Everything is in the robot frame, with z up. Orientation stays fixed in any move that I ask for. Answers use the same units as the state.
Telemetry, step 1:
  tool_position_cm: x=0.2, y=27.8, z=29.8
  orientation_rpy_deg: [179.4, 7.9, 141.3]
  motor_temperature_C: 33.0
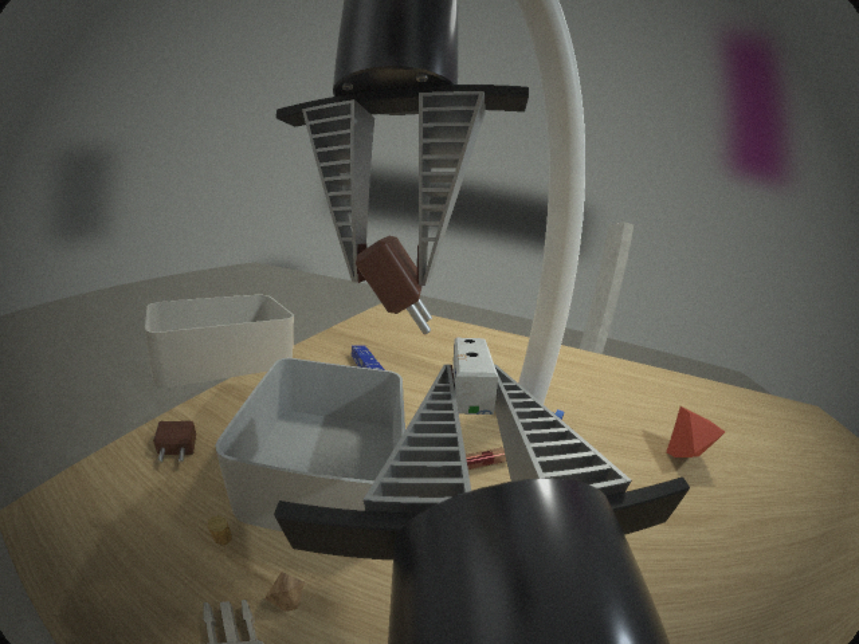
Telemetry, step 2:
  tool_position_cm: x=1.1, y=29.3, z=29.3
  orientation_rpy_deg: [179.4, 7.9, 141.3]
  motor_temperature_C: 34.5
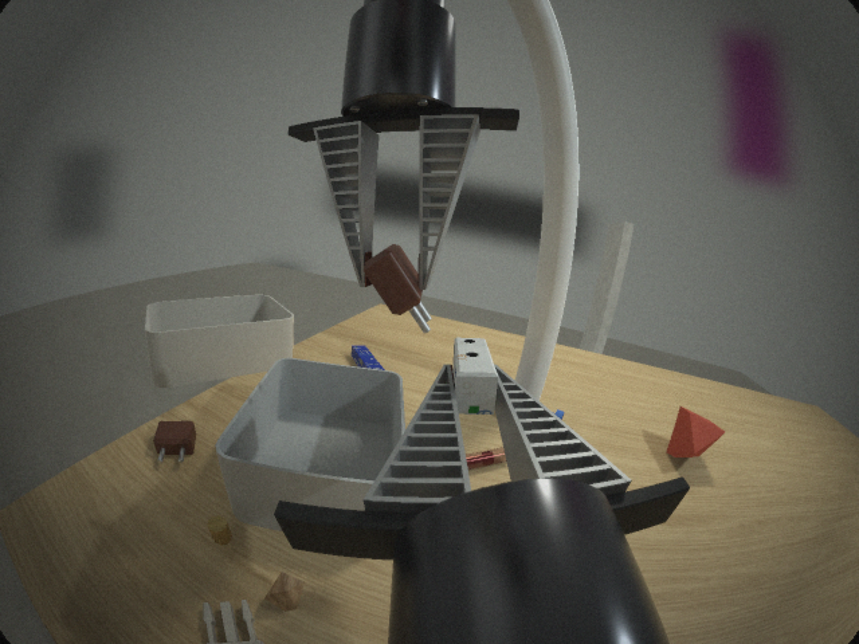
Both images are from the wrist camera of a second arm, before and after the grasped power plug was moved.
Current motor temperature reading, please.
34.5 C

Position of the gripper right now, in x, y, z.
x=1.1, y=29.3, z=29.3

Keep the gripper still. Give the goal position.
x=1.1, y=29.3, z=29.3

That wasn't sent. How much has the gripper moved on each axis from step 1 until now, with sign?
x=0.9, y=1.5, z=-0.5
